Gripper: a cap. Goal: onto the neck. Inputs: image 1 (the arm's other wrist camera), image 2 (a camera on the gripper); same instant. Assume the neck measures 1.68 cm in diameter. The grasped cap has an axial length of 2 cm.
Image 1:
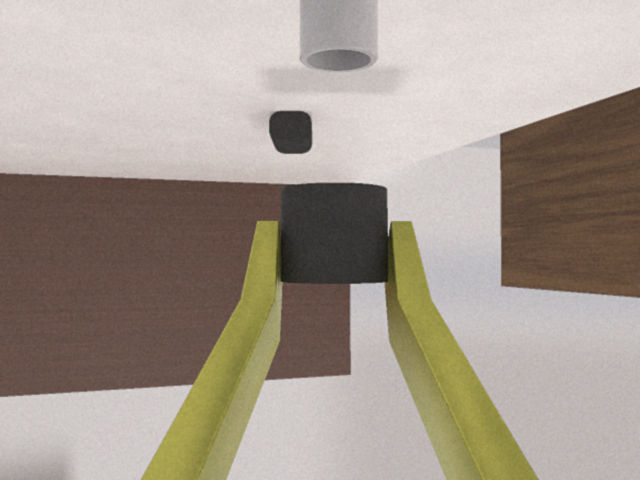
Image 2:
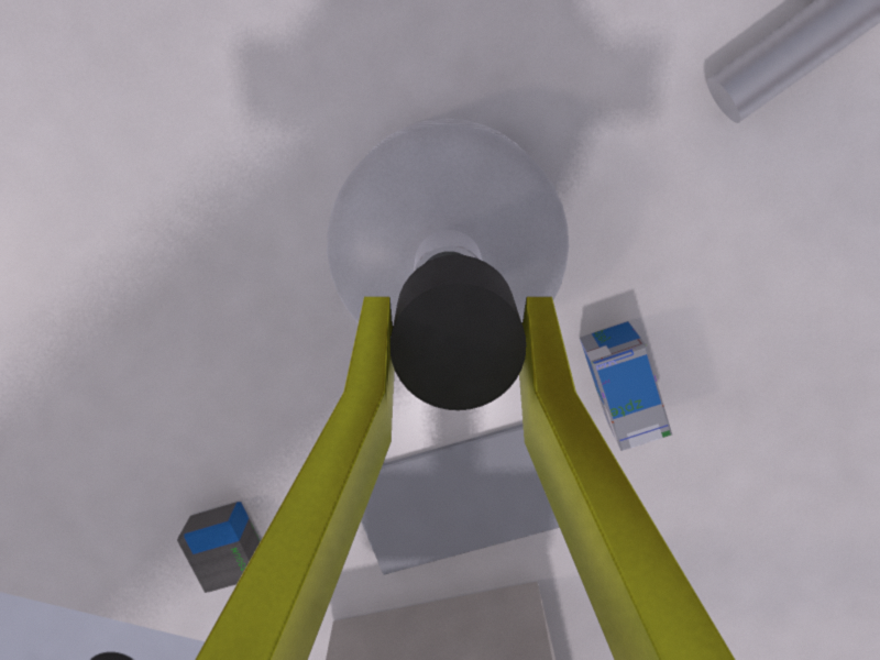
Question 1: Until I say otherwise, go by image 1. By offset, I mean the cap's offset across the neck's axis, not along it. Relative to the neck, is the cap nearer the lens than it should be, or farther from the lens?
Farther

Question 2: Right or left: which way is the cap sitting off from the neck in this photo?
left
